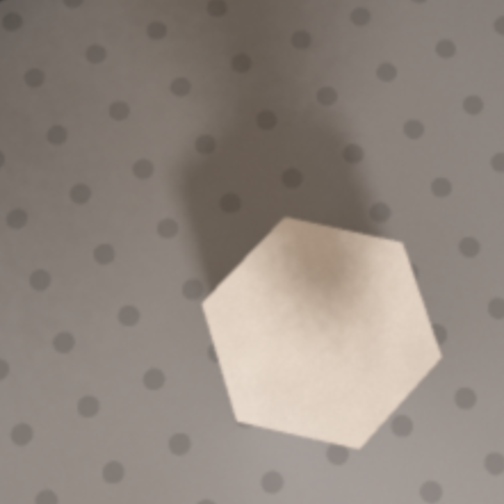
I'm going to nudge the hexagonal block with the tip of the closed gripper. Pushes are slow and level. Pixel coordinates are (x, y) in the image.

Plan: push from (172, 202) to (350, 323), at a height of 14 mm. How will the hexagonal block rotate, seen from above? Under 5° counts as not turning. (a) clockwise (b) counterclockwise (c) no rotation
a
